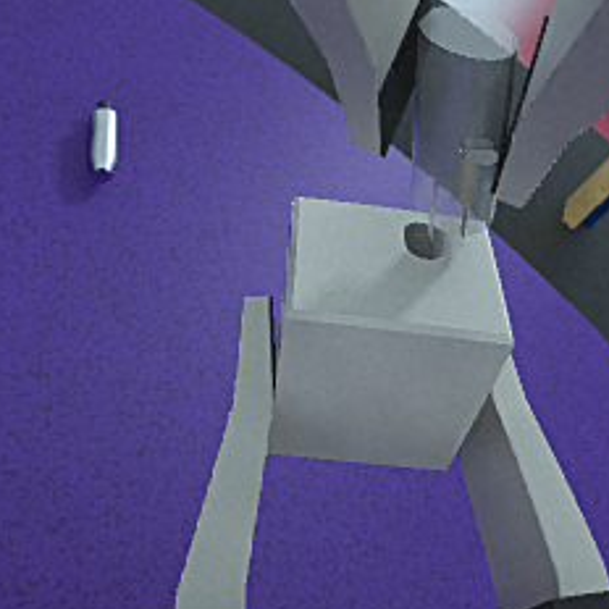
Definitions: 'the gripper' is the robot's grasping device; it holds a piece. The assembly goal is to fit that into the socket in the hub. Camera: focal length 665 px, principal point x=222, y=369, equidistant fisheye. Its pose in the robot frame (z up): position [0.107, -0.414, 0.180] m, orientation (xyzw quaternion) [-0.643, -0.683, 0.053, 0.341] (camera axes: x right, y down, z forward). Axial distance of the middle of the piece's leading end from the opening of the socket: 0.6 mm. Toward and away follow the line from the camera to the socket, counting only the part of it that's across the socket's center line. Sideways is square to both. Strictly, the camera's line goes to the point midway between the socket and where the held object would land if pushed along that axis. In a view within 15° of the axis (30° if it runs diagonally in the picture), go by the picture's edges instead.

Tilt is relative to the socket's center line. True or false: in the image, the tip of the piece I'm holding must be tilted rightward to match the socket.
False
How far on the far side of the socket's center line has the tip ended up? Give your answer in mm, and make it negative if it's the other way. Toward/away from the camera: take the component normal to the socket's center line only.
1.8
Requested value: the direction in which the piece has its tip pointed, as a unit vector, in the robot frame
[0.17, 0.48, -0.86]
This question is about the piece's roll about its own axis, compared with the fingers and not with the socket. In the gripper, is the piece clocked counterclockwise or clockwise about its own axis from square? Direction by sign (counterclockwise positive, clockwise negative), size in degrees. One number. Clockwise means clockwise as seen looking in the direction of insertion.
24
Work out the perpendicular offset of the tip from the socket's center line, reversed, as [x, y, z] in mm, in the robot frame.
[0.0, -3.5, -1.4]
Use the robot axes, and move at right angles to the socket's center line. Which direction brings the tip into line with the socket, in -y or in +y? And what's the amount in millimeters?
3.5 mm -y
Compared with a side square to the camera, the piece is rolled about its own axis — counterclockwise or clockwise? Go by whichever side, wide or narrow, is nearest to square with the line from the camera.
Counterclockwise
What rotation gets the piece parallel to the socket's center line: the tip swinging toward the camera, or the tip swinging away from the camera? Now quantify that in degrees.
0 deg
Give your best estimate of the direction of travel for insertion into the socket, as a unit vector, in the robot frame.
[0.11, 0.37, -0.92]
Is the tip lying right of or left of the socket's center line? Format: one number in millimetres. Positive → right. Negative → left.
3.3
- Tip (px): x=445, y=237
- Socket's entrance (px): x=423, y=240
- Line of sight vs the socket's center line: 53 deg
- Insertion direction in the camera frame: [-0.02, 0.62, 0.78]
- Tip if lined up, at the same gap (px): x=424, y=237
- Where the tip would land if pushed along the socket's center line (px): x=445, y=240
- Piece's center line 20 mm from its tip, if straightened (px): x=477, y=133
